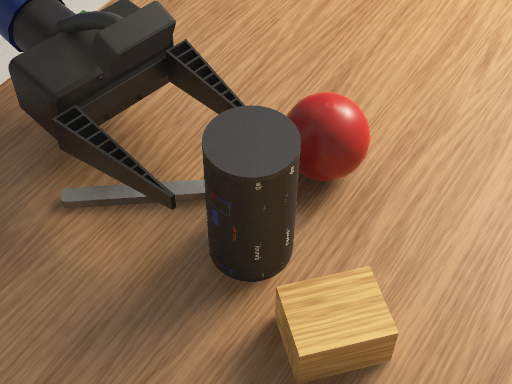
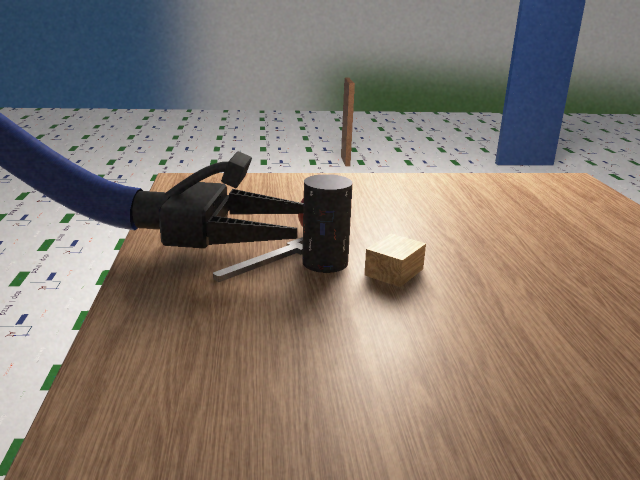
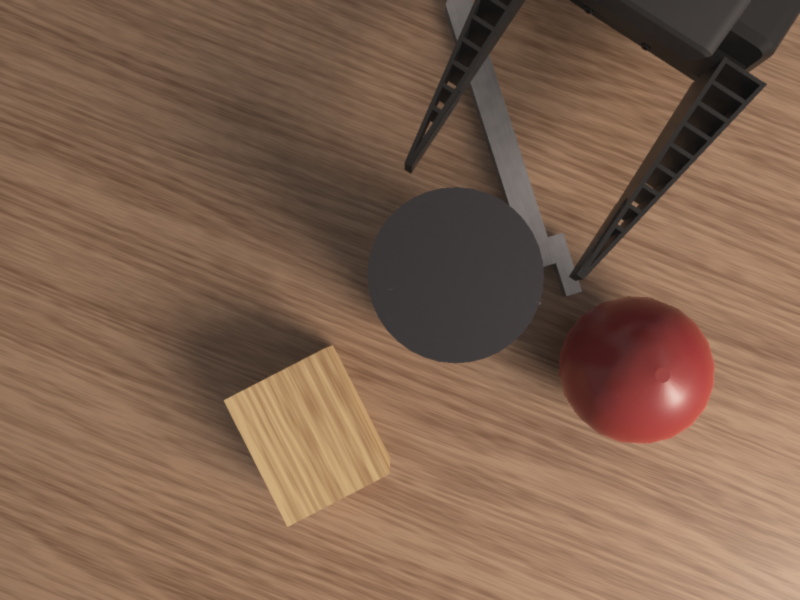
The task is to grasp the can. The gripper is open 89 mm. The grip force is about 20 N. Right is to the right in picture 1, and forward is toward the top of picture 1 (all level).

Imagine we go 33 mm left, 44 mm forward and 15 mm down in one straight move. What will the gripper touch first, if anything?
Nothing
